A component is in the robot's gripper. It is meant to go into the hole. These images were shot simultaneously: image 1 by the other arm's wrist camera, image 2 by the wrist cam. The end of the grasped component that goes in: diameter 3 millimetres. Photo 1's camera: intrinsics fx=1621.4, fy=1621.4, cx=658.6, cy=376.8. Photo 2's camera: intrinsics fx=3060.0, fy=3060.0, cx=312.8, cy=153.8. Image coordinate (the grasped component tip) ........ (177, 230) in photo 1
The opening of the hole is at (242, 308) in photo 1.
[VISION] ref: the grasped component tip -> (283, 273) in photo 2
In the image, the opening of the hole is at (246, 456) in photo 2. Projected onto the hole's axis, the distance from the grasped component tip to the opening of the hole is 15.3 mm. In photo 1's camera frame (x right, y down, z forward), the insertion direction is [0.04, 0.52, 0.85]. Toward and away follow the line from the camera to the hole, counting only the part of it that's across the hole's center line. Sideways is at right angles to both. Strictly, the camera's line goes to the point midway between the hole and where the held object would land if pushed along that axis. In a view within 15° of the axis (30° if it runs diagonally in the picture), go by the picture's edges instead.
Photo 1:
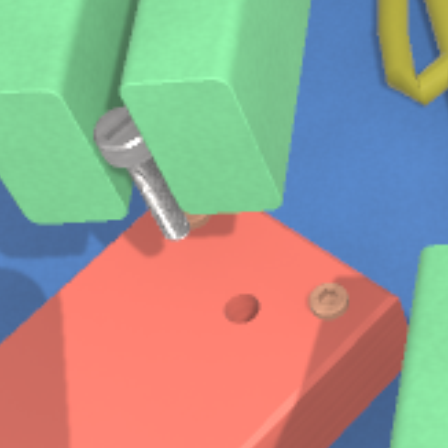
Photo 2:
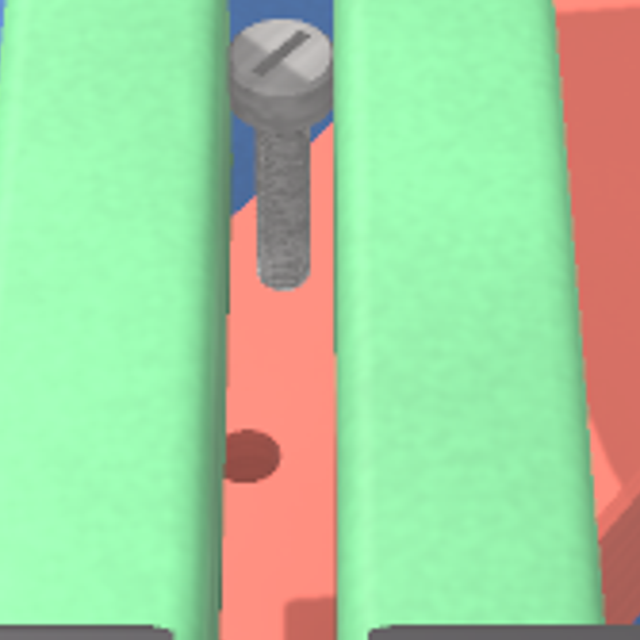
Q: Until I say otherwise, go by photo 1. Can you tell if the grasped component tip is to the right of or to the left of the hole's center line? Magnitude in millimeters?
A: Left, 3 mm

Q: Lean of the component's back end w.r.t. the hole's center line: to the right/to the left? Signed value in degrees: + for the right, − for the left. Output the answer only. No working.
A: -1.7

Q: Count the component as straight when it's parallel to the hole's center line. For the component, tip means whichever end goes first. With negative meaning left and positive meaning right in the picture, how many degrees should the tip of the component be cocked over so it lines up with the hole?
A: -1.7°

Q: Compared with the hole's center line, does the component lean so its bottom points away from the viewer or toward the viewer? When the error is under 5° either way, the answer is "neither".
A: neither
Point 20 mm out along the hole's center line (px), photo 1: (192, 201)
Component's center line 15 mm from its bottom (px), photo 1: (126, 137)
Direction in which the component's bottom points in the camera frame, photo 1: [0.08, 0.53, 0.84]
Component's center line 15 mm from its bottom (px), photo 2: (281, 76)
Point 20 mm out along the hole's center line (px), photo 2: (224, 216)
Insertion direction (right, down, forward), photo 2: [0.04, 0.71, 0.70]
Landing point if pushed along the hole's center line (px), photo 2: (296, 452)
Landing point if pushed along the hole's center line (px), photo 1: (216, 310)

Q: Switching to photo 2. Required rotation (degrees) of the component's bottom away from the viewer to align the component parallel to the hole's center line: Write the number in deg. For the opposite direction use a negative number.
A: -1.2
